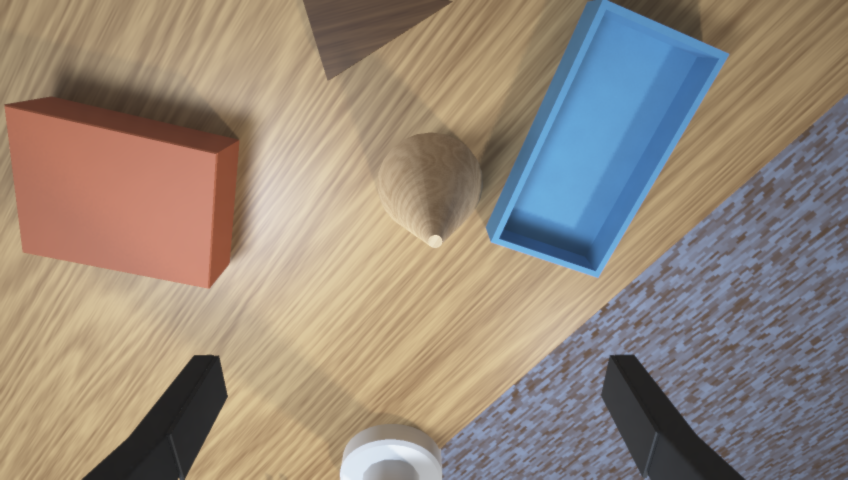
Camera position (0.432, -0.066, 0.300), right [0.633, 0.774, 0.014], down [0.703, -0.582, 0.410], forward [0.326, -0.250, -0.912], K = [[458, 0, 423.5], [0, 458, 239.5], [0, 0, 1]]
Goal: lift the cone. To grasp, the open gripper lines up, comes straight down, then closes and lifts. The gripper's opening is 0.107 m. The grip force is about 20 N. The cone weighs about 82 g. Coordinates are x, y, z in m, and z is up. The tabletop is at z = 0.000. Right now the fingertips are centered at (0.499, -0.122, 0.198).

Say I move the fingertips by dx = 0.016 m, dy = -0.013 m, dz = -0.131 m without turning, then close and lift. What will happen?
A finger catches its edge, and pushes it aside.

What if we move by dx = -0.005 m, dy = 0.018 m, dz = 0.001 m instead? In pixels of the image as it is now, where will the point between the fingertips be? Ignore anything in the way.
(454, 333)

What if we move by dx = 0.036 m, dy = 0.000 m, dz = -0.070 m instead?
(467, 317)

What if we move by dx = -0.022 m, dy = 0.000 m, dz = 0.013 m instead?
(357, 357)

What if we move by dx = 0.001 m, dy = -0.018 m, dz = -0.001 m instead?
(370, 406)
